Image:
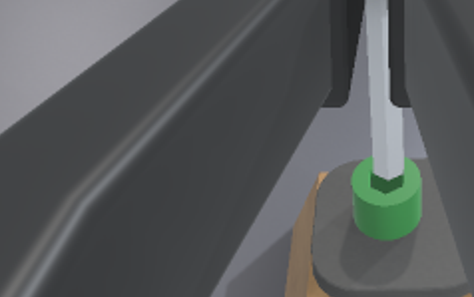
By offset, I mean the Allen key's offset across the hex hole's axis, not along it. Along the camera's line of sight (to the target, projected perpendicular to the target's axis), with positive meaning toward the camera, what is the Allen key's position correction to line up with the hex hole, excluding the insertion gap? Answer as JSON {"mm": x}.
{"mm": -3.0}

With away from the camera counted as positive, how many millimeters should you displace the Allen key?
3.0 mm

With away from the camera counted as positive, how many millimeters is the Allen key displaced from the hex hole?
-3.0 mm
